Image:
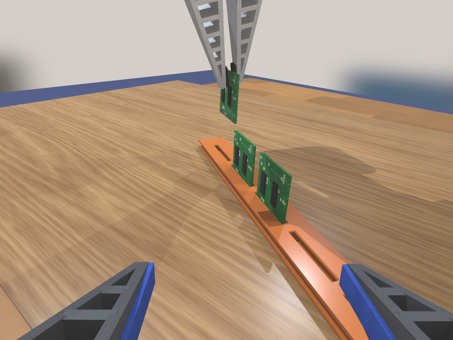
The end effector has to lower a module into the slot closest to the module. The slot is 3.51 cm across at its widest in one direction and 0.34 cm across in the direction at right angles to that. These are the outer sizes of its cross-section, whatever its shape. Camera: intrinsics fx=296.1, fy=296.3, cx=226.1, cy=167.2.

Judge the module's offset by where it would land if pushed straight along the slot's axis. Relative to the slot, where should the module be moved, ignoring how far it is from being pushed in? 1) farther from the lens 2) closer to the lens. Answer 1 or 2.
1
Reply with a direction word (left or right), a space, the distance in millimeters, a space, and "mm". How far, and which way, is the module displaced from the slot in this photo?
right 3.2 mm
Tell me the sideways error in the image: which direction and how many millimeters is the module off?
Right, 3.2 mm
